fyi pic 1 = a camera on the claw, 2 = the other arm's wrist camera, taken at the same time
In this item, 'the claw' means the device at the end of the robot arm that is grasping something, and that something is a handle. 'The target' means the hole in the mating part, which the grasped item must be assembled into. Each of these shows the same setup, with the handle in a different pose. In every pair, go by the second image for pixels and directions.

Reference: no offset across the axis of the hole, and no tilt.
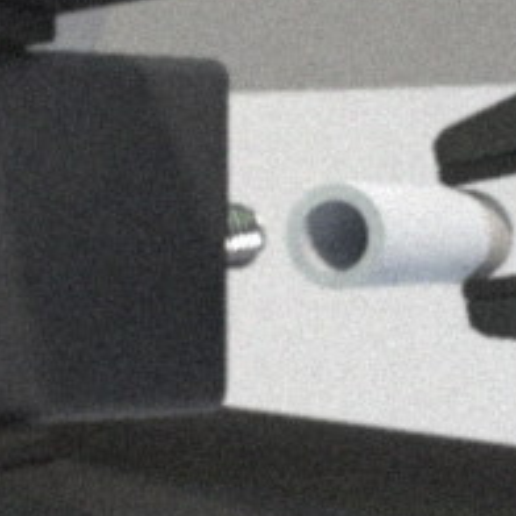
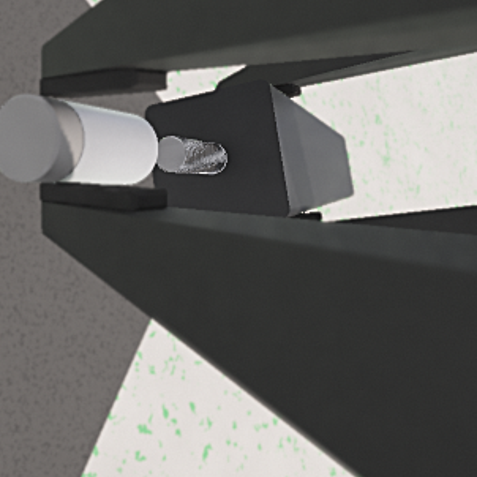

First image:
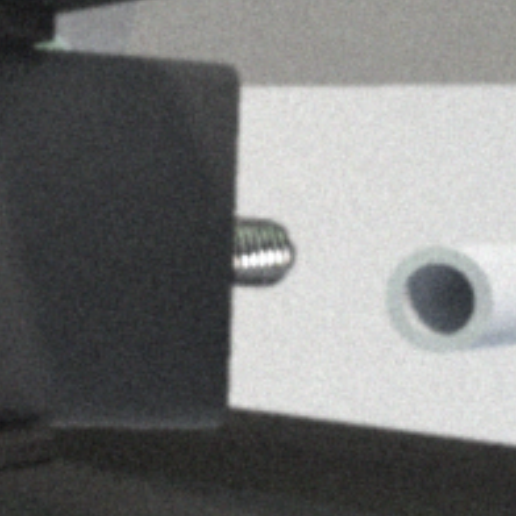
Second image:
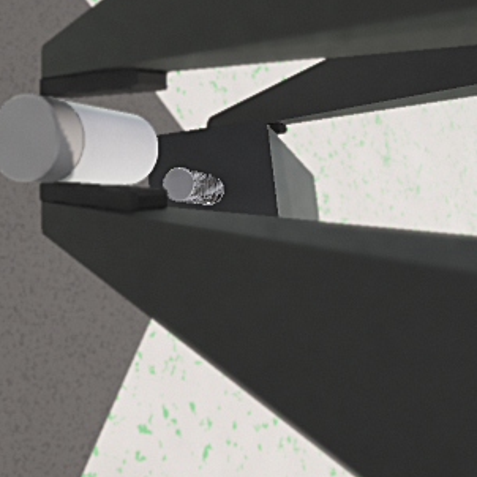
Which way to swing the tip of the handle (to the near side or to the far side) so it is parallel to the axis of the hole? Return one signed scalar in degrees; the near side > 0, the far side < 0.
-5
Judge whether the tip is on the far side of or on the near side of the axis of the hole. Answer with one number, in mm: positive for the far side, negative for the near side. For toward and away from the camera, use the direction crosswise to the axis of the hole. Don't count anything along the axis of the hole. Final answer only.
1.7
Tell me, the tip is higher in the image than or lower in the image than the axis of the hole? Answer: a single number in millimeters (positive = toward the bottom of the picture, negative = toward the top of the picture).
5.0
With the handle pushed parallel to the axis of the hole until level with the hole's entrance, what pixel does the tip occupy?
[113, 182]
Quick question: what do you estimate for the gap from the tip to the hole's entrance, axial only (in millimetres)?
22.6

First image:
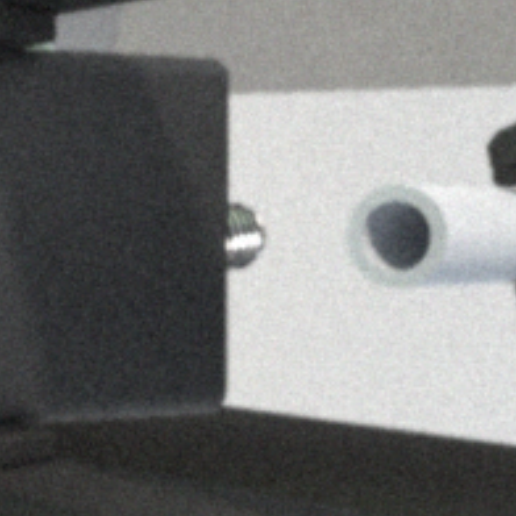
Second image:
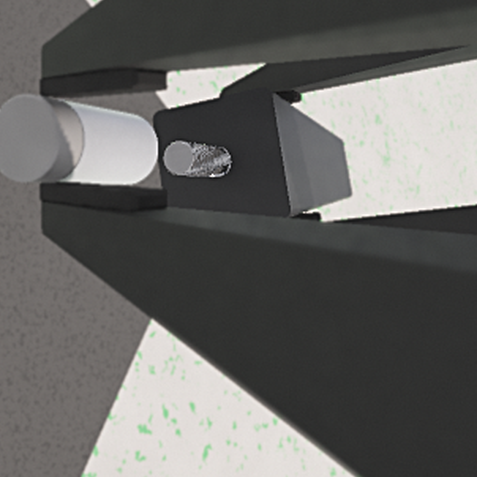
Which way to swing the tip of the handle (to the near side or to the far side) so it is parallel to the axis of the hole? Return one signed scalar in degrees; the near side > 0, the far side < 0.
0
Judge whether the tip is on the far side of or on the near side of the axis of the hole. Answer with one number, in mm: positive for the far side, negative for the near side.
1.8
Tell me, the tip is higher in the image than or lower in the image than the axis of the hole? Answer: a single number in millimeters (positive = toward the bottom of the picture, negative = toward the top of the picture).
0.5
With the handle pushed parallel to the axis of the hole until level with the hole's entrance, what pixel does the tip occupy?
[114, 151]
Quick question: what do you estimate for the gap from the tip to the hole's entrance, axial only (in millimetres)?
22.1

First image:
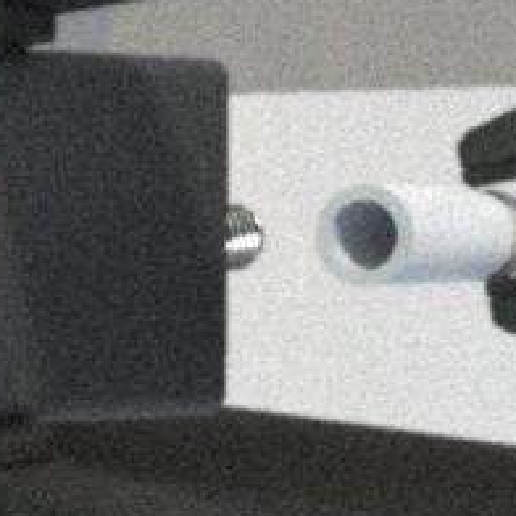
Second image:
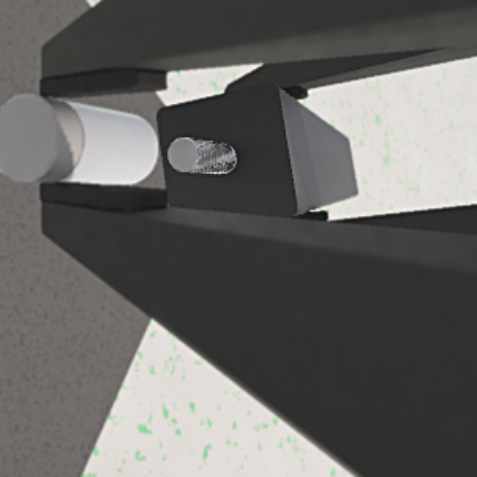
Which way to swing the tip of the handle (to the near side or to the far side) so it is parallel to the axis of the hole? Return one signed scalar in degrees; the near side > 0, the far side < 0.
0
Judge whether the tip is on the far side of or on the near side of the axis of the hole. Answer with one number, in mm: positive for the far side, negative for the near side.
0.0
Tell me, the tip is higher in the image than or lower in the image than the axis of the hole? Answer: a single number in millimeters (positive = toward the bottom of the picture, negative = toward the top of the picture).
-0.2
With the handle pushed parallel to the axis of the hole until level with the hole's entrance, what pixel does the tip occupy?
[126, 148]
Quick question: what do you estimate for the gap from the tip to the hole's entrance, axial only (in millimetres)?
19.9

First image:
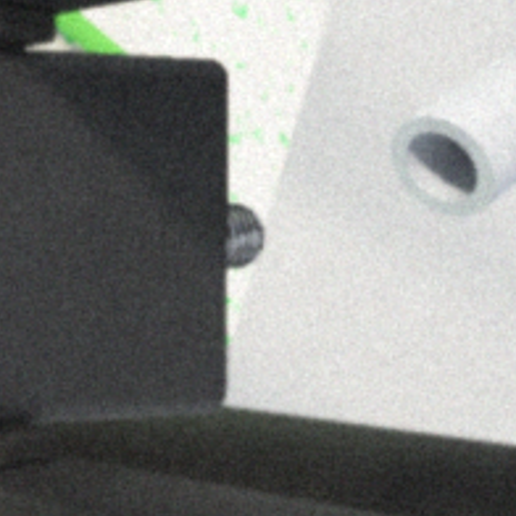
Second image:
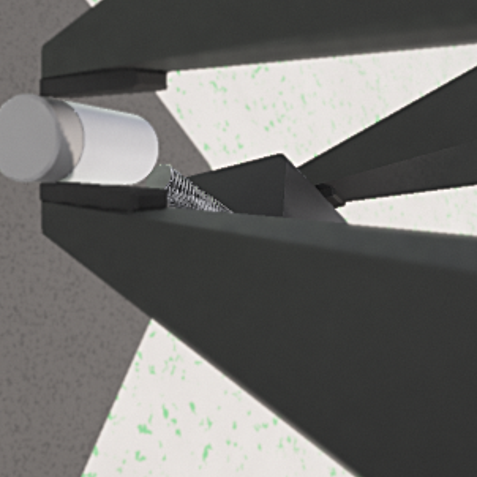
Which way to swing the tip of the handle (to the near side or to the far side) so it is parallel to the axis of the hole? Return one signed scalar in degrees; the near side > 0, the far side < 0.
21
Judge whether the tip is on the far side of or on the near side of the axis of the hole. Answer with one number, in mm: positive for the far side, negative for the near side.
3.8
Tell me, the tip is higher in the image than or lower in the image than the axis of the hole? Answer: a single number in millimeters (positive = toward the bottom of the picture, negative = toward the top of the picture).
4.2
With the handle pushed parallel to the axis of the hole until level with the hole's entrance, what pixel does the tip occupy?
[101, 176]
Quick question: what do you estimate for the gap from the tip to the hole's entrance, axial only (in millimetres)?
19.2
